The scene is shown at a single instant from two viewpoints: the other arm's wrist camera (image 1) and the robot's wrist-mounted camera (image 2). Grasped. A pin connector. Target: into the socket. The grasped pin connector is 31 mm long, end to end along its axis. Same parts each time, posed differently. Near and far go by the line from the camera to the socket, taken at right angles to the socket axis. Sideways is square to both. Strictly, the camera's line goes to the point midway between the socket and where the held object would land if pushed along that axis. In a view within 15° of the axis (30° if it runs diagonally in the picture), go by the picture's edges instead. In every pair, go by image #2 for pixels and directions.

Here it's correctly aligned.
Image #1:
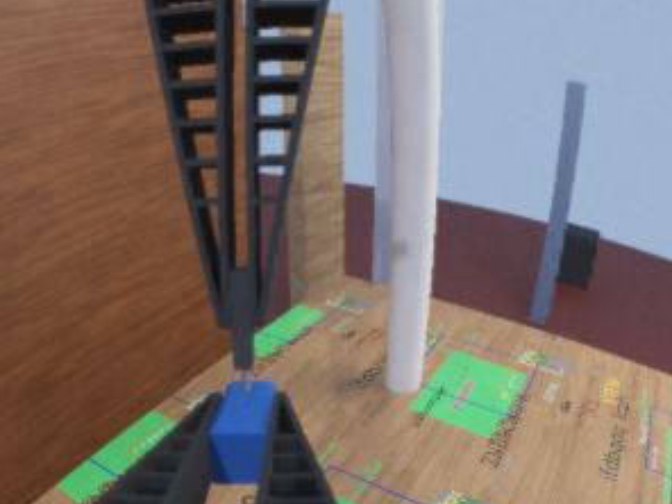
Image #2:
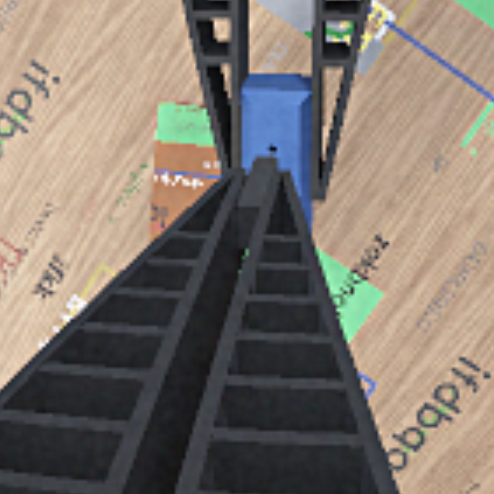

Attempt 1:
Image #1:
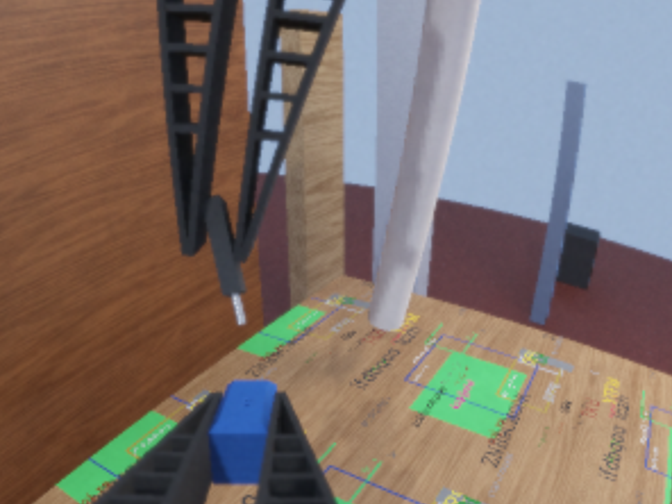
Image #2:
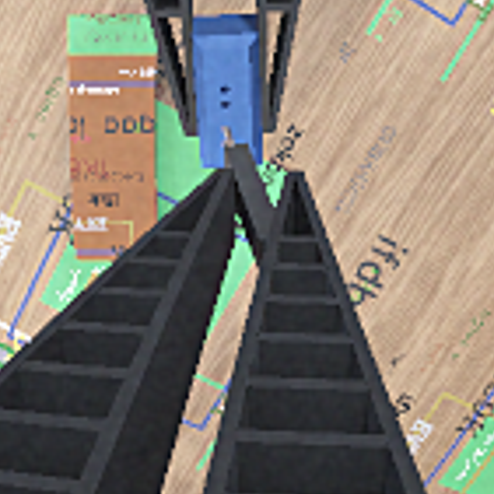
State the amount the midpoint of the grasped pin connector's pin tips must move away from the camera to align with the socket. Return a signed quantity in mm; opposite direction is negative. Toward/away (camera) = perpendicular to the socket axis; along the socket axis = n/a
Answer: 1.4
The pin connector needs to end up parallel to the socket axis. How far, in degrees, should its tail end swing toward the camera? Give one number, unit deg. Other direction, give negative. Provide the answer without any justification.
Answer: 13
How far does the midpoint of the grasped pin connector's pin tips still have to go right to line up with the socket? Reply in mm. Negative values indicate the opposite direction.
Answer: 0.0
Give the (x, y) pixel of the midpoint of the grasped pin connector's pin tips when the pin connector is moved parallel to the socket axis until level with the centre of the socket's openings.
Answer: (225, 91)
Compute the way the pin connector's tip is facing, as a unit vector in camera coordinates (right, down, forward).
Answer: [-0.36, -0.67, 0.65]
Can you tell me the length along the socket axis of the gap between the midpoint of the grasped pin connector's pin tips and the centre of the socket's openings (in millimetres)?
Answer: 20.8

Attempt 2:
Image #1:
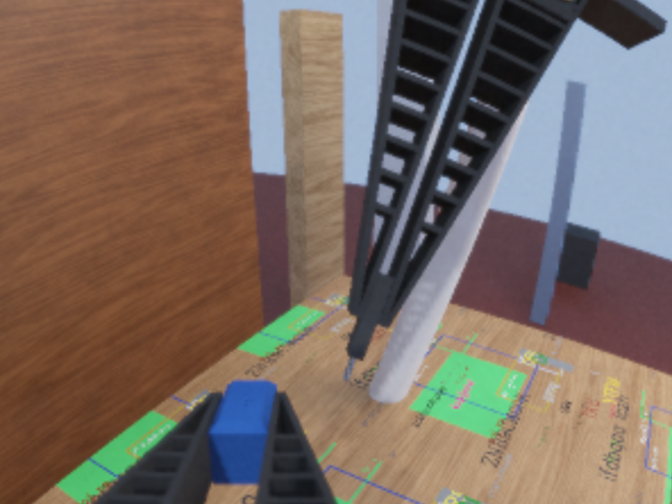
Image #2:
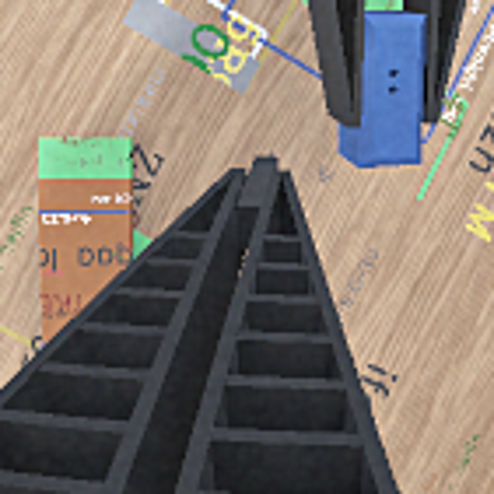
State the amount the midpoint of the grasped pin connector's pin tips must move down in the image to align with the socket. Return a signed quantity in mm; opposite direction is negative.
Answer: -14.7
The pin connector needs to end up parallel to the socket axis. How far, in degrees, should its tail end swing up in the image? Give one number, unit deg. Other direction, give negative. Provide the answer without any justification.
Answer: 5
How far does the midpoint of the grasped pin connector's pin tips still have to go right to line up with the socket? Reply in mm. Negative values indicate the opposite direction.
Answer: 26.2
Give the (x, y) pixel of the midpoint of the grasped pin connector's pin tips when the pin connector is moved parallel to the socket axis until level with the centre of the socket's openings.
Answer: (270, 162)
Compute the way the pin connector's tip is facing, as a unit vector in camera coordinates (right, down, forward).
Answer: [-0.01, -0.37, 0.93]
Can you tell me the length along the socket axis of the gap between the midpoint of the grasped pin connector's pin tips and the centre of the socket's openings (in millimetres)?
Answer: 0.5

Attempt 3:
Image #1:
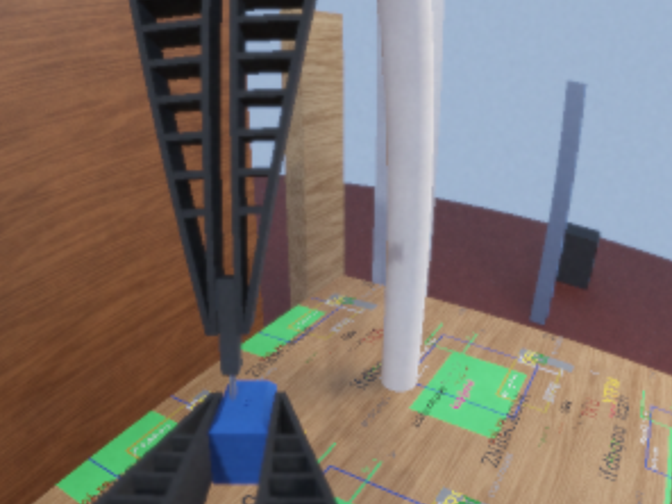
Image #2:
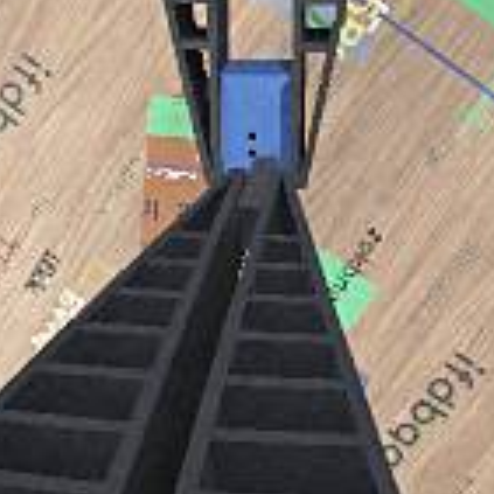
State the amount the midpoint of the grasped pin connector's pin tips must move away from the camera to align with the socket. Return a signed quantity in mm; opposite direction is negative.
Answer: -2.1
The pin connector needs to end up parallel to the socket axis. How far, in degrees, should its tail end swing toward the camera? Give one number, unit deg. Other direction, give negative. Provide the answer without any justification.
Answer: 0
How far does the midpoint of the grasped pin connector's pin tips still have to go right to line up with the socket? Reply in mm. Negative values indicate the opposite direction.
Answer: -4.7
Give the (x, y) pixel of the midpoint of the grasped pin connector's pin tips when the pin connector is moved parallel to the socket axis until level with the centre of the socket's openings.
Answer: (271, 162)
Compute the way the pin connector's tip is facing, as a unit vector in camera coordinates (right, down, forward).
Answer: [-0.01, -0.37, 0.93]
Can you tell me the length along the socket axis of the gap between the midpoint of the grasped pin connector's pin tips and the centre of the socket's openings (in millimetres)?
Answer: 0.1

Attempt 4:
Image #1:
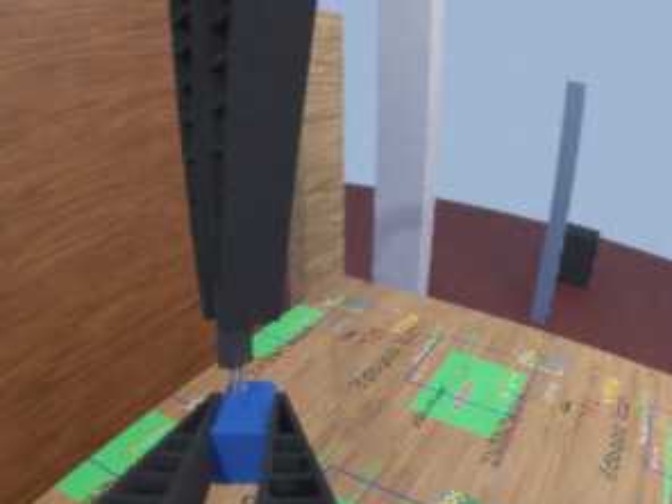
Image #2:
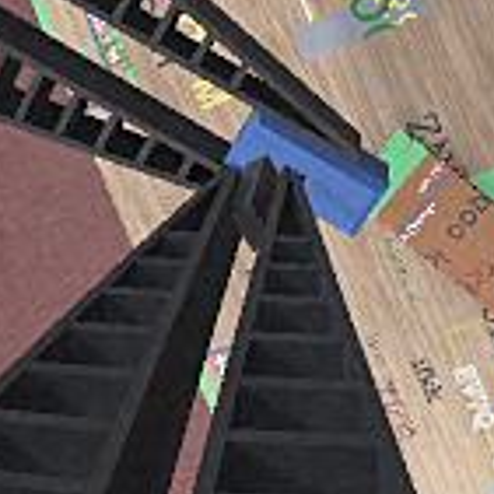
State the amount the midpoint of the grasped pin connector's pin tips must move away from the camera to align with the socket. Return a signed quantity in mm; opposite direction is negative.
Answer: 2.8
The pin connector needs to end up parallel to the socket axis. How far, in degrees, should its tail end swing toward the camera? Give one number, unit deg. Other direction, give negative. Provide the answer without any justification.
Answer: 0
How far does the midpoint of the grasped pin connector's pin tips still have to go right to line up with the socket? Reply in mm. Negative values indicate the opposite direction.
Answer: 5.1
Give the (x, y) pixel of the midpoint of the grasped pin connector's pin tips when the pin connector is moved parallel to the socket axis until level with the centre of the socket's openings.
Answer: (273, 155)
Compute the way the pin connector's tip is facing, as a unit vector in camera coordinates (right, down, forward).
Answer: [-0.01, -0.37, 0.93]
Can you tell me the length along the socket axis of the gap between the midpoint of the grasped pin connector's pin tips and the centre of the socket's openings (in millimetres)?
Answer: 4.7

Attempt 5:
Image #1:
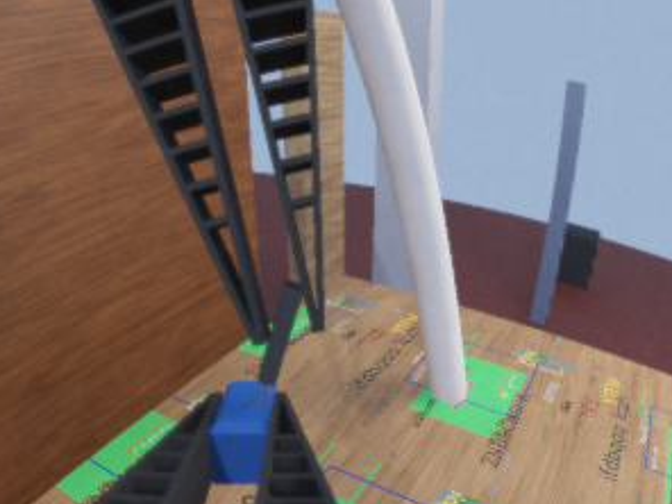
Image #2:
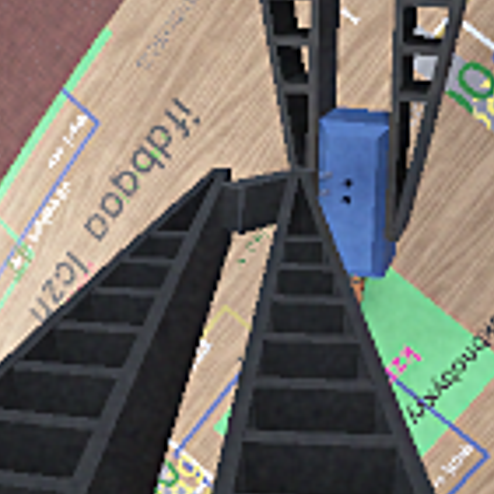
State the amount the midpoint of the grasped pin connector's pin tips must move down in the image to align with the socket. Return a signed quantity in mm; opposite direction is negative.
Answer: 1.7
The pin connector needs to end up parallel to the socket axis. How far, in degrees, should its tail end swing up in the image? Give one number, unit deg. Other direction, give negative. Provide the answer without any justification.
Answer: -7
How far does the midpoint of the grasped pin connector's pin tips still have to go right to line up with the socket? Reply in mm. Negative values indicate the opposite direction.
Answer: 3.6
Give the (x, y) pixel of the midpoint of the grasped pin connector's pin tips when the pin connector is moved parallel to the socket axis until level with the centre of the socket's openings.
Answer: (329, 183)
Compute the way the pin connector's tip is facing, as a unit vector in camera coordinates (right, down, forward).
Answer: [0.48, -0.14, 0.87]
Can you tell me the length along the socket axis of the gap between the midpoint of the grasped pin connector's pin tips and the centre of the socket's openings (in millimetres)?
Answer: 0.5
